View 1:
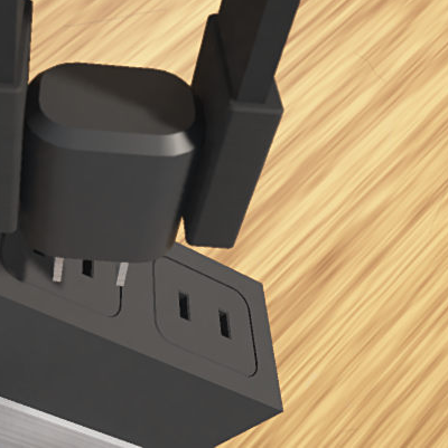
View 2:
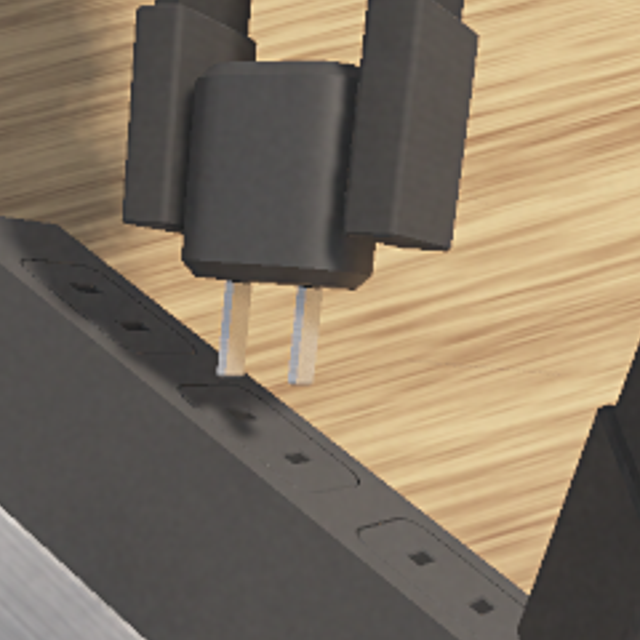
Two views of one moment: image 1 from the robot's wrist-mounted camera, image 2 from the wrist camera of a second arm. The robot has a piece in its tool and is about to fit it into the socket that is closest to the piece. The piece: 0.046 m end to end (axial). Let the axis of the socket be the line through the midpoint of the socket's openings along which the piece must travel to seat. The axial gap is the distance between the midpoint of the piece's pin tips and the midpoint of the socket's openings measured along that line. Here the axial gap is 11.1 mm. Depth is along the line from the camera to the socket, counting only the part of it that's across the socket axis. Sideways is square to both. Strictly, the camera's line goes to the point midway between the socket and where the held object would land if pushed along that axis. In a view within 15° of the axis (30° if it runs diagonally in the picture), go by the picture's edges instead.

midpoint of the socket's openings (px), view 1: (64, 251)
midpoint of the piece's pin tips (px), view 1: (88, 271)
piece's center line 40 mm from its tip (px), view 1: (112, 126)
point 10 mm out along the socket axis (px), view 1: (89, 228)
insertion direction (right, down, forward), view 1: [-0.54, 0.59, 0.60]
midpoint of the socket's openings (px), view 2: (270, 435)
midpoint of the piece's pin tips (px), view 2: (264, 380)
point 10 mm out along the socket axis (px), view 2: (299, 387)
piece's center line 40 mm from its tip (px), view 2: (290, 117)
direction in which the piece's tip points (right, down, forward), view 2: [-0.08, 0.97, 0.24]
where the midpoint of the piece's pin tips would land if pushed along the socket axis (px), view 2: (231, 437)
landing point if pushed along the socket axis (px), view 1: (59, 297)
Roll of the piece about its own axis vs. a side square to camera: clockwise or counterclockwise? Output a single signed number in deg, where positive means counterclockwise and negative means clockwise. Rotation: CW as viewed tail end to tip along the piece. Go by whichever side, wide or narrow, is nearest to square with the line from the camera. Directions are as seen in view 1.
+7
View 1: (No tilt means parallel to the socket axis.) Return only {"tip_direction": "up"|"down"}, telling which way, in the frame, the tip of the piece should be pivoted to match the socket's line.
{"tip_direction": "up"}
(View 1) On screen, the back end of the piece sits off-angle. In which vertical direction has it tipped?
Up
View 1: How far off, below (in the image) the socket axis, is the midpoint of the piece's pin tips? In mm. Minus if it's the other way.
+6.6
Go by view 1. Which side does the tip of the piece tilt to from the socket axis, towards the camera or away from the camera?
away
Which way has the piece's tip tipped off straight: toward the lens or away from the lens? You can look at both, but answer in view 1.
Away from the lens, by 16°.
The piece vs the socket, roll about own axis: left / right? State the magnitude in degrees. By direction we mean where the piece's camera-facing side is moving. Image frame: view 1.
right, 2 degrees
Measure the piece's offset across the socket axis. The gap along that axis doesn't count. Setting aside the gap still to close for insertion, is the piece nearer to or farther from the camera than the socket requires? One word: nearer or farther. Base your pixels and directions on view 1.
nearer
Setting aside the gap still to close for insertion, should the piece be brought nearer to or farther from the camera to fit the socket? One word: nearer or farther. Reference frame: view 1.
farther
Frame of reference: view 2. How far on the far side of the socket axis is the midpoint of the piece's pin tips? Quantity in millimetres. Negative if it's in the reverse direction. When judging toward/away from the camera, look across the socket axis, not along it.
-11.4
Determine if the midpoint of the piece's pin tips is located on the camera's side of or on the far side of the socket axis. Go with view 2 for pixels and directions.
camera's side
